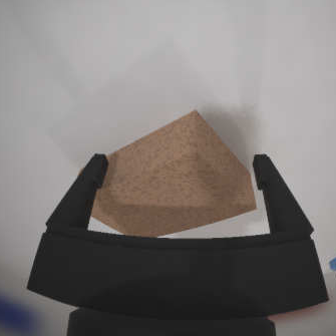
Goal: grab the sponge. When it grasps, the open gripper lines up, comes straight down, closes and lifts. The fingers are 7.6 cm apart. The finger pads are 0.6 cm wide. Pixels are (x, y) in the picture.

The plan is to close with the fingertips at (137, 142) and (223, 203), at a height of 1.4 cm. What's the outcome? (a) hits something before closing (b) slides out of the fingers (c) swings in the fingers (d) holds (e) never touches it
d
